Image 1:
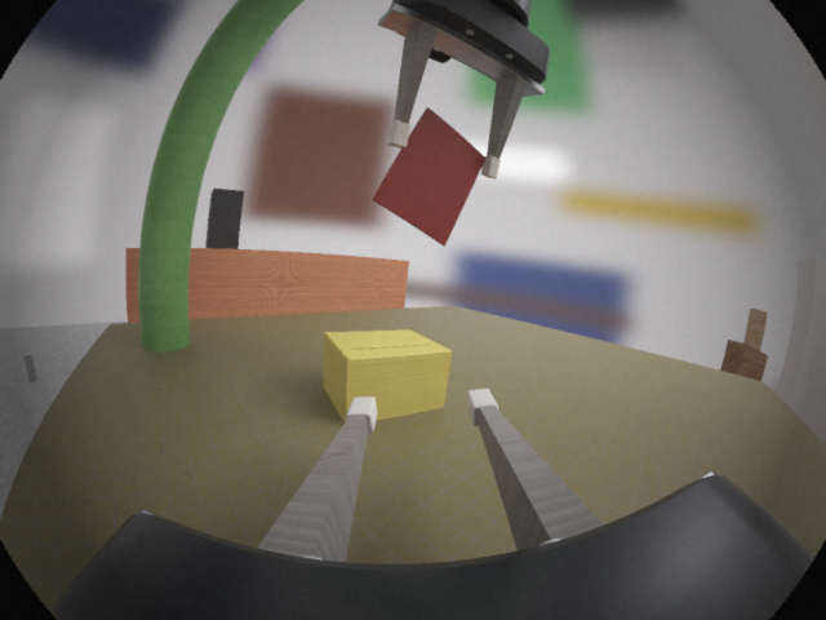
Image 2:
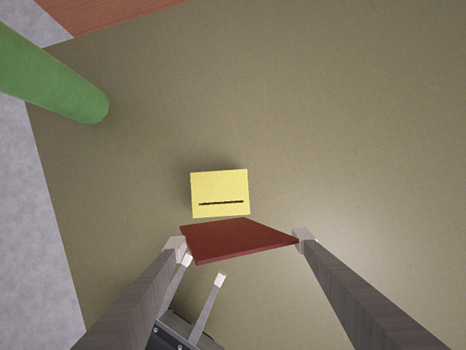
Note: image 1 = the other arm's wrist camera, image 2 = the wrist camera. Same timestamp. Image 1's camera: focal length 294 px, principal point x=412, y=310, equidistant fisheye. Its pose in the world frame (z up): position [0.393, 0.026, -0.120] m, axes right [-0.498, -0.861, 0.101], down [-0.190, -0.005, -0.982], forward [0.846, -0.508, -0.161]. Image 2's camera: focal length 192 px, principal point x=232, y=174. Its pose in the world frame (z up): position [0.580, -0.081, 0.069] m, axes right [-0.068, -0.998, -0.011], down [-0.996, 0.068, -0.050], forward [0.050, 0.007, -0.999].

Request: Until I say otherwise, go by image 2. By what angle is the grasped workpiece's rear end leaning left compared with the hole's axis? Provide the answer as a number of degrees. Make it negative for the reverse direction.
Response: -21.6

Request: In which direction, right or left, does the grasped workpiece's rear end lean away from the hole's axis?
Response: right

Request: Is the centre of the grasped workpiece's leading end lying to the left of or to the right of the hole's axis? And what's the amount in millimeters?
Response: 0.4 mm left

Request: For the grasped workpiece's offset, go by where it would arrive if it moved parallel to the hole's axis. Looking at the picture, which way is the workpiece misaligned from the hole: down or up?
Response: Down

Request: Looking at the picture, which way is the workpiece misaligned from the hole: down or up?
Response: Down

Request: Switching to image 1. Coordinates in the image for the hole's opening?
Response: x=393, y=346

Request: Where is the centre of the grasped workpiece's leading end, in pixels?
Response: x=410, y=224

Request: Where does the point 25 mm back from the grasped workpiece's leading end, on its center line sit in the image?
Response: x=428, y=190

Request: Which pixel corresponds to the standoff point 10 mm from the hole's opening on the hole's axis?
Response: x=394, y=331

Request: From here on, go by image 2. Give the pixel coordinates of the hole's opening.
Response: x=220, y=202

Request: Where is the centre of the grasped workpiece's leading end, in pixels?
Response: x=213, y=222

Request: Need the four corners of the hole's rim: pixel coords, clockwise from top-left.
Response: x=198, y=203, x=243, y=200, x=243, y=202, x=198, y=205

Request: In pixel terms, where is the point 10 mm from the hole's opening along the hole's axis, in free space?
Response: x=220, y=203

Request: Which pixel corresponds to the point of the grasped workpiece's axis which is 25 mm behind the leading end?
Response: x=222, y=228

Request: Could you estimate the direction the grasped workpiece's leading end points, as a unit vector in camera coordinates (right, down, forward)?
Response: [-0.36, 0.04, 0.93]

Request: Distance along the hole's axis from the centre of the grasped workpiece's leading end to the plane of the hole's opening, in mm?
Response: 78.7 mm

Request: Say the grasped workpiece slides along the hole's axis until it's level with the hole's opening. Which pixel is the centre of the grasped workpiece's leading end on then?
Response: x=220, y=210

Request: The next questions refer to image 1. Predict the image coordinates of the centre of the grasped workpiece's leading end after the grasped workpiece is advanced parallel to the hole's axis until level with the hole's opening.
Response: x=398, y=350

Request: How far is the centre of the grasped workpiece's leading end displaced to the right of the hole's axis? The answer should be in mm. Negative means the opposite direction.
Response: +3.4

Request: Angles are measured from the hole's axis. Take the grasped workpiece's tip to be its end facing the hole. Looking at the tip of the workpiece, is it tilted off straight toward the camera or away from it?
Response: Toward
